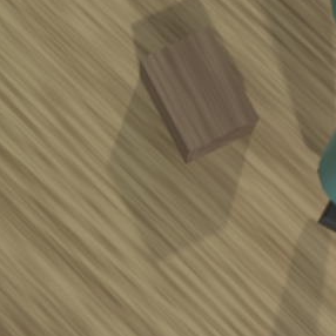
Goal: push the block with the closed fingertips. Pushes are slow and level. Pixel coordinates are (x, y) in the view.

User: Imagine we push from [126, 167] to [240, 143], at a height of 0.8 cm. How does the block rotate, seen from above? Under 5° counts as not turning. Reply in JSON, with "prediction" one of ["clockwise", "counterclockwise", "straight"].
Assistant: {"prediction": "counterclockwise"}
